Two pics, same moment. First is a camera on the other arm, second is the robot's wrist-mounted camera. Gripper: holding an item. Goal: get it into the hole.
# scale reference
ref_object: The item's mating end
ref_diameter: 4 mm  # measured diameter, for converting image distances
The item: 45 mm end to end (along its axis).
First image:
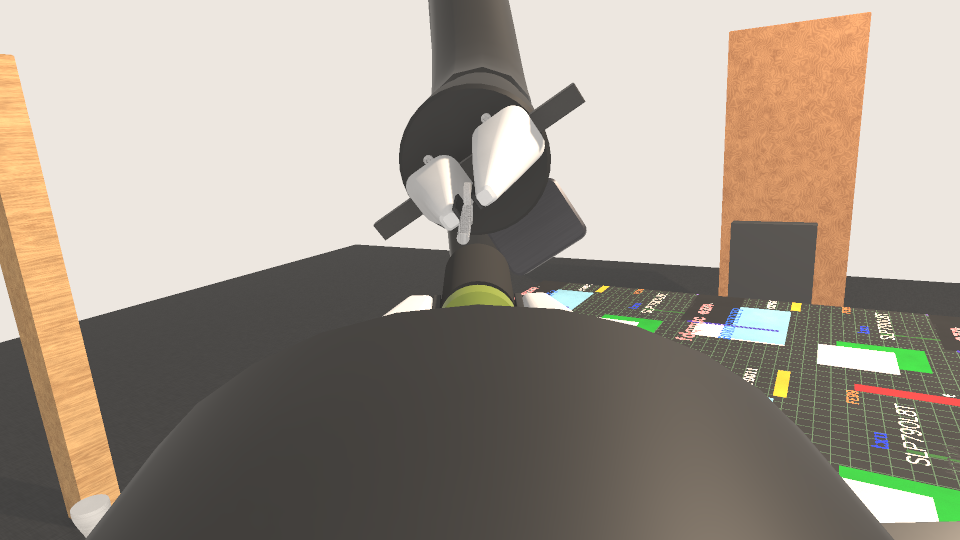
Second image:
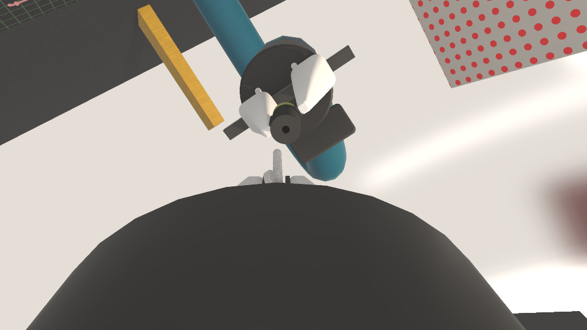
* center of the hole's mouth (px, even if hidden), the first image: [477, 273]
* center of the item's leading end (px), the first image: [462, 239]
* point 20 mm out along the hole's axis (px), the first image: [476, 247]
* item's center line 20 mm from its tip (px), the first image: [466, 218]
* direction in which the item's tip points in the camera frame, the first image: [-0.02, 0.40, -0.92]
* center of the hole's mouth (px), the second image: [285, 129]
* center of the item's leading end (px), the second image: [277, 152]
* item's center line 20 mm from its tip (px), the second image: [277, 169]
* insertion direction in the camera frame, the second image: [-0.01, -0.40, 0.92]
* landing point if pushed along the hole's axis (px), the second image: [278, 133]
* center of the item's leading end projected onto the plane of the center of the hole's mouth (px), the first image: [461, 275]

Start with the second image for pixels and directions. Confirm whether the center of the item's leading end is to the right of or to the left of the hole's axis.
left

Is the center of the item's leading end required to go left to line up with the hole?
no

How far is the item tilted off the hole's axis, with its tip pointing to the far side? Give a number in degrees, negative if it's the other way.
0.6

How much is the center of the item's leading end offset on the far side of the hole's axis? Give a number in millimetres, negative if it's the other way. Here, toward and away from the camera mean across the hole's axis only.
2.3

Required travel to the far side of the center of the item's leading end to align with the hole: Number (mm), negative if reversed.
-2.3

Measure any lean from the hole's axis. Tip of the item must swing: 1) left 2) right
2

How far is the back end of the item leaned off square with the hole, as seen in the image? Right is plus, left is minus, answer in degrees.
2.3°

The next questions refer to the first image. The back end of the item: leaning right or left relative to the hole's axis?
right

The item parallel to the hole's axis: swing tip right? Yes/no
yes

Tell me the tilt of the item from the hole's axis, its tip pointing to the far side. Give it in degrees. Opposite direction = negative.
1.0
